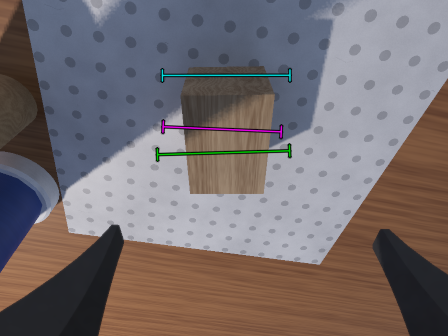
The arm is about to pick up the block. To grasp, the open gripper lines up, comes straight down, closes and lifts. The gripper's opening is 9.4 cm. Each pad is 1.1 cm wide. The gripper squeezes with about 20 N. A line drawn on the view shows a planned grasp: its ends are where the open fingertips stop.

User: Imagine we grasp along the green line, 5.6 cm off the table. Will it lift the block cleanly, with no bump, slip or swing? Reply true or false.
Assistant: false
